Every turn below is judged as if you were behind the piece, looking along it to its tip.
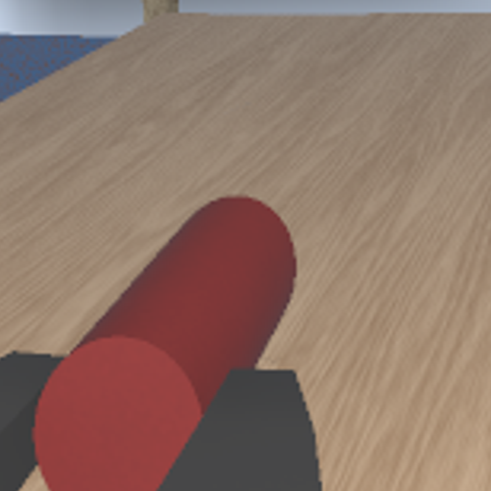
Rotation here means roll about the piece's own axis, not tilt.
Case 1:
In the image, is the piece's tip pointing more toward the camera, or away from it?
away
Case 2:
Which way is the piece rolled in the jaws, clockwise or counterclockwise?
clockwise
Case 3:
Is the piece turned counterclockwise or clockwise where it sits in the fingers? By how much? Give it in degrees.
clockwise, 21°
